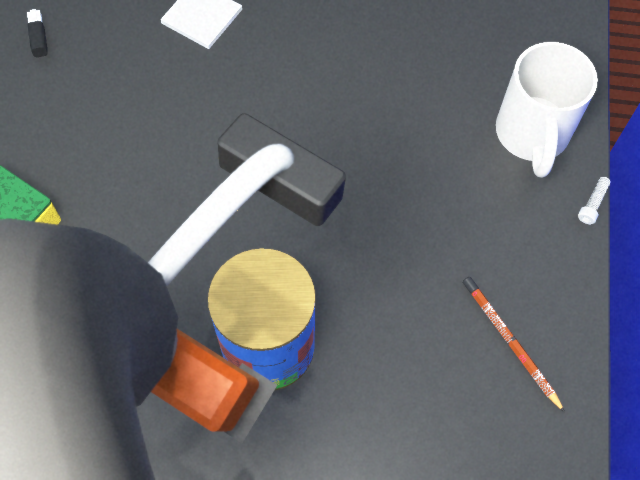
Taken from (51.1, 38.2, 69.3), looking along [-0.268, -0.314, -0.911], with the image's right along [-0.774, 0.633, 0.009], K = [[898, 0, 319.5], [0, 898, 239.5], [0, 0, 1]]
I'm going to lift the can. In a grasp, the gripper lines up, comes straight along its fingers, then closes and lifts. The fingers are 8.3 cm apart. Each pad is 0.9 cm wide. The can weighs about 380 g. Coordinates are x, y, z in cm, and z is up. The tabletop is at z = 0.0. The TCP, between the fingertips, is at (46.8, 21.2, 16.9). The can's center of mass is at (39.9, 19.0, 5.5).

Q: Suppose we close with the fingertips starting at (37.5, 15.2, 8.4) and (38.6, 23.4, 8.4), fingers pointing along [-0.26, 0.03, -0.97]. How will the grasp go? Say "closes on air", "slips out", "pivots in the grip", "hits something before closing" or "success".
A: success
